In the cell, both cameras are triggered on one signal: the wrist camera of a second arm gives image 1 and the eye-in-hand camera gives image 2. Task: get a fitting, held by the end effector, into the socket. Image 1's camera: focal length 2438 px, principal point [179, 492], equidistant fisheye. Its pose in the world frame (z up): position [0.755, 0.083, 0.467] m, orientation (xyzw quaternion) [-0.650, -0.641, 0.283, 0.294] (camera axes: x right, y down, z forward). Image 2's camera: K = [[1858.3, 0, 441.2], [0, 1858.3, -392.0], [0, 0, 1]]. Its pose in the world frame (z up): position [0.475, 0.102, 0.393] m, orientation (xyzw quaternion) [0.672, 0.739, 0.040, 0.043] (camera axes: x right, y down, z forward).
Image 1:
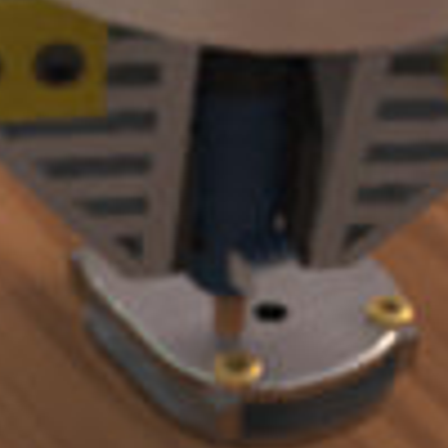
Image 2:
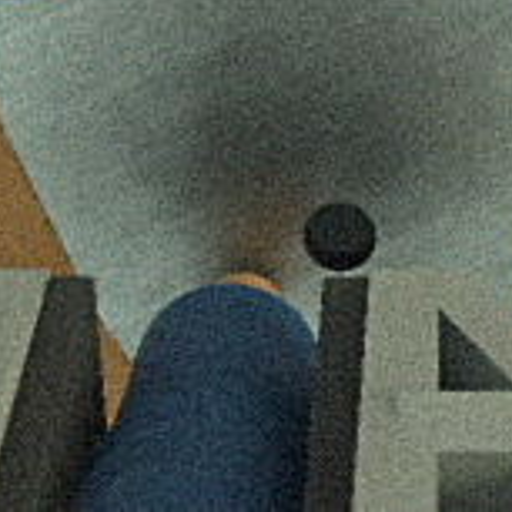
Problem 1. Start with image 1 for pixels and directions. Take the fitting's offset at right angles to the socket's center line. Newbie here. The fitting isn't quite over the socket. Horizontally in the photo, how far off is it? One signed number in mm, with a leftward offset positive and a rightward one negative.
+4.9 mm
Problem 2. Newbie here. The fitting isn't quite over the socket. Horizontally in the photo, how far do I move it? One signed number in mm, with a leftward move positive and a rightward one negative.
-4.9 mm
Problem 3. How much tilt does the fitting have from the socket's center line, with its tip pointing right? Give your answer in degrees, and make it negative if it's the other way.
0
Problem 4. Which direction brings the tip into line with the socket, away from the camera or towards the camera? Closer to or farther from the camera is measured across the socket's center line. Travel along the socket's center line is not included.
Away
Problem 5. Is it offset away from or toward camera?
Toward
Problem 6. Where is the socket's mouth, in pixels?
[270, 312]
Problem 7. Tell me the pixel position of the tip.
[229, 326]
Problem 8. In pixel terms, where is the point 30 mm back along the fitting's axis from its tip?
[237, 110]
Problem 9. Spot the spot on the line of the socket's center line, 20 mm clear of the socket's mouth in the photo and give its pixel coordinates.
[276, 174]
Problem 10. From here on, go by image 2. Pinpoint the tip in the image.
[244, 304]
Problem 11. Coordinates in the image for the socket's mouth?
[339, 237]
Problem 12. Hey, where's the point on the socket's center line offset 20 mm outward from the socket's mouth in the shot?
[312, 427]
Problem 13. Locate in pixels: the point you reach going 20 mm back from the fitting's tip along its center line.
[200, 504]
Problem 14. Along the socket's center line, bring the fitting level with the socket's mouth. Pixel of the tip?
[246, 295]
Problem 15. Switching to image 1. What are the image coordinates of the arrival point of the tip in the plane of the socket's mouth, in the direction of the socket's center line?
[228, 333]
